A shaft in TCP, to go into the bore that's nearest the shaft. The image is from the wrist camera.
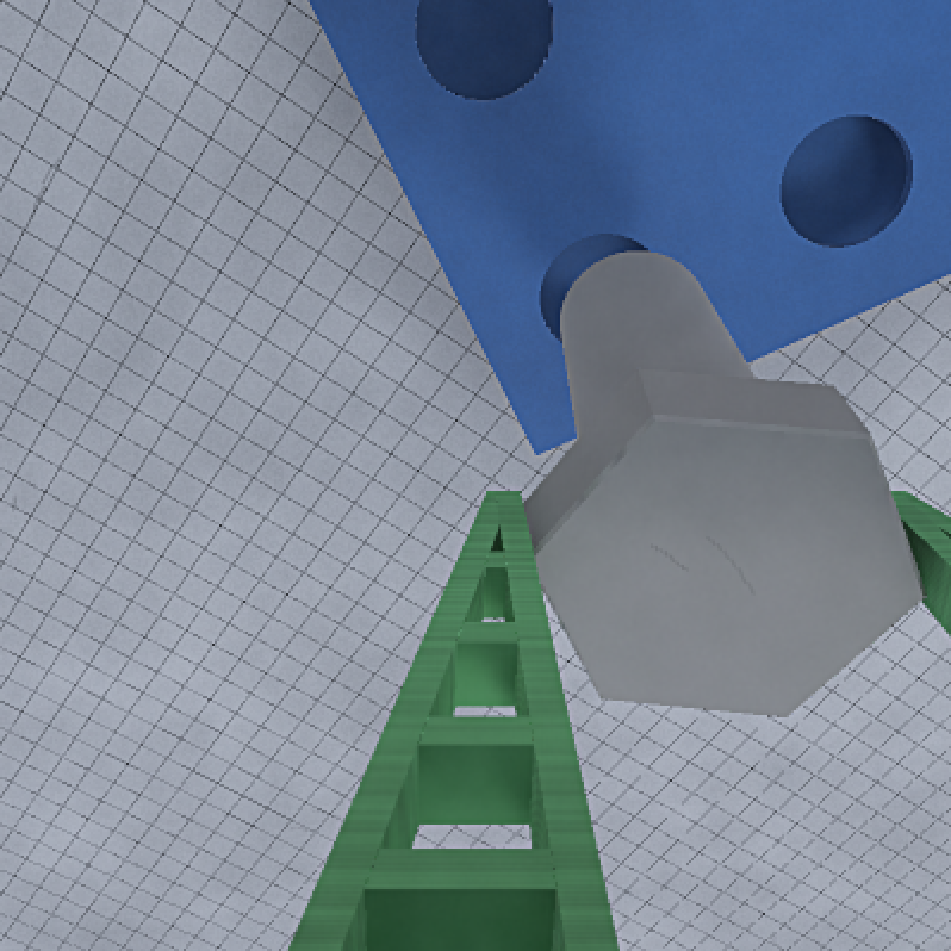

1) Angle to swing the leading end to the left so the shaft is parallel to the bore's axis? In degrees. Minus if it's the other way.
4
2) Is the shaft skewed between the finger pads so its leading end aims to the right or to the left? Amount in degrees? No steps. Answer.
right, 4 degrees
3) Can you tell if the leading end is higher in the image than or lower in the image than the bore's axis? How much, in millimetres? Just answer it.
higher, 4 mm
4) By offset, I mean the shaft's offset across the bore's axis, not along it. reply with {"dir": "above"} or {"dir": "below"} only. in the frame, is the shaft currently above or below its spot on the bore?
{"dir": "above"}
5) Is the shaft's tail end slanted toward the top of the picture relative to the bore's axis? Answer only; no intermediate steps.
no
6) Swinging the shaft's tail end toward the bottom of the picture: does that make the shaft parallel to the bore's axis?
no
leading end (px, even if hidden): (631, 317)
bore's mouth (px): (602, 296)
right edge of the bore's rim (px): (665, 296)
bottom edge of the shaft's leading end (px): (626, 374)
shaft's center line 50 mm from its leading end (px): (674, 436)
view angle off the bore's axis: 19 degrees
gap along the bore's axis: 30 mm
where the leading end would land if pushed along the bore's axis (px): (604, 278)
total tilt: 5 degrees
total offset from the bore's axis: 4 mm
